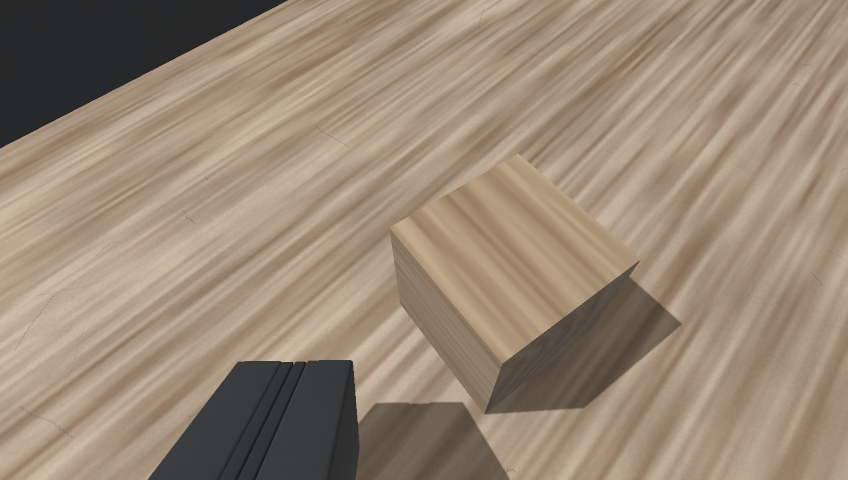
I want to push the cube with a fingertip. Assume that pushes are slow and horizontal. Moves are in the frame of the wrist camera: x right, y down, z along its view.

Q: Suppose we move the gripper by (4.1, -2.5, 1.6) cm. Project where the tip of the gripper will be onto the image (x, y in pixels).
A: (478, 283)

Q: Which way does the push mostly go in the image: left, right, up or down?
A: right

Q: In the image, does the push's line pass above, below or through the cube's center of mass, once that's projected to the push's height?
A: Through it

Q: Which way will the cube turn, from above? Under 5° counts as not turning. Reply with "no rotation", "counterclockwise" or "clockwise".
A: no rotation

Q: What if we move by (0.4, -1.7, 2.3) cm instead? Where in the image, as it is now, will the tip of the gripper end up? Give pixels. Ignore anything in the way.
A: (339, 313)

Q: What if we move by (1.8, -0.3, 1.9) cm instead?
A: (387, 369)
